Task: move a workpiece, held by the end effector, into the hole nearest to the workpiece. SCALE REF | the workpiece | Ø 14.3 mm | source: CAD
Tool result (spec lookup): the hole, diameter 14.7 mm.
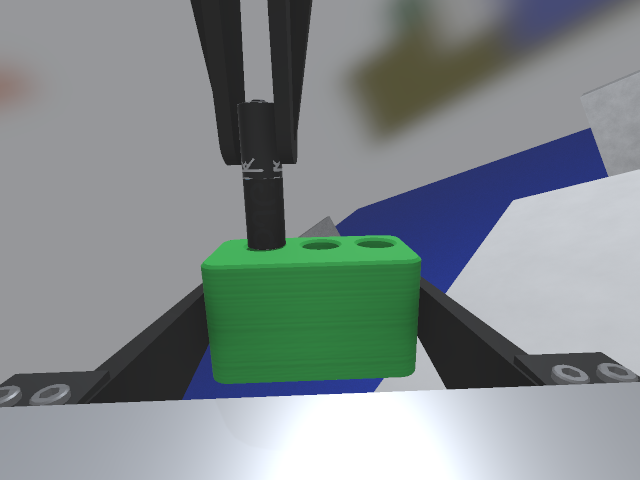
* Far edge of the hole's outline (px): [264, 241]
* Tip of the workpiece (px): [267, 245]
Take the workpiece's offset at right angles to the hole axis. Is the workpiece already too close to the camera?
Yes
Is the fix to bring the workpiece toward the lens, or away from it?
Away from the lens, 6 mm.
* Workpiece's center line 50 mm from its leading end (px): [258, 104]
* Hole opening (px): [265, 245]
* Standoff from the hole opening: 0.001 m
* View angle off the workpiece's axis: 75.8°
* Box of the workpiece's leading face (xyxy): [247, 240, 285, 250]
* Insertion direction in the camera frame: [0.02, 0.97, 0.24]
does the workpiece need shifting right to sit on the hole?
no
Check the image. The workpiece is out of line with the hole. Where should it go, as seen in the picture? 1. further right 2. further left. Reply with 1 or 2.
2
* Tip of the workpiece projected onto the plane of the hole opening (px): [267, 249]
